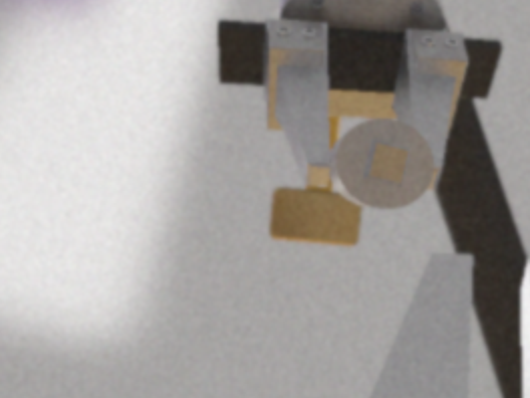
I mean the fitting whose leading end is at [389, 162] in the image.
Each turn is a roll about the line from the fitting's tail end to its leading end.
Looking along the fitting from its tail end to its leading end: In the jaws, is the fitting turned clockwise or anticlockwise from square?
anticlockwise
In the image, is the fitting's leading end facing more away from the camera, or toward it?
toward
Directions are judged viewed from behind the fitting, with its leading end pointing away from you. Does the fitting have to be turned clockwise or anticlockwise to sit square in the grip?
clockwise
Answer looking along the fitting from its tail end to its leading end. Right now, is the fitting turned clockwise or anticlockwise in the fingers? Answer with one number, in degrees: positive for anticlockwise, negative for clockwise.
12
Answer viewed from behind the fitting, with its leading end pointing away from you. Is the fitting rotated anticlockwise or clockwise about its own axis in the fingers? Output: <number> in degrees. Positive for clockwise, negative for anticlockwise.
-12
